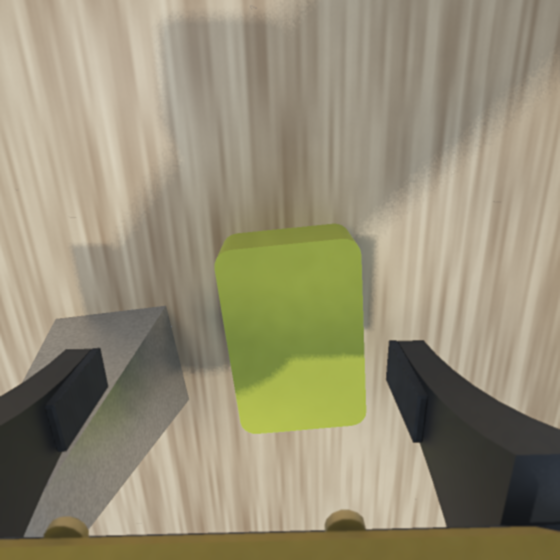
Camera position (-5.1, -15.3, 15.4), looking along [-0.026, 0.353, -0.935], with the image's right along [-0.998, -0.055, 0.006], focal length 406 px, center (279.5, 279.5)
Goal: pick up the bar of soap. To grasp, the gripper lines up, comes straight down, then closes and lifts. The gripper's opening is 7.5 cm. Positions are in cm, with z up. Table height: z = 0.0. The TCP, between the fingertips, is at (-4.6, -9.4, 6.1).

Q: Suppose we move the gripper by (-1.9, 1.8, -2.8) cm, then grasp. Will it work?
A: No

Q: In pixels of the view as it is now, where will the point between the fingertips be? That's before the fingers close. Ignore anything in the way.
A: (304, 365)

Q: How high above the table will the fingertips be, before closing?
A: 3.2 cm

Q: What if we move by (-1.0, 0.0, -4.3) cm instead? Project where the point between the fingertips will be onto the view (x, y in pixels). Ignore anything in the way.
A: (280, 300)

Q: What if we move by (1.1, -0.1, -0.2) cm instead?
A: (204, 354)

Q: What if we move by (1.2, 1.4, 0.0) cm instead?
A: (201, 404)

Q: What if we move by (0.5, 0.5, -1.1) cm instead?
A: (232, 355)

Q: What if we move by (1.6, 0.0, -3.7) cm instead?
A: (208, 304)

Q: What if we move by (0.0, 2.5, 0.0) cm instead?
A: (243, 437)
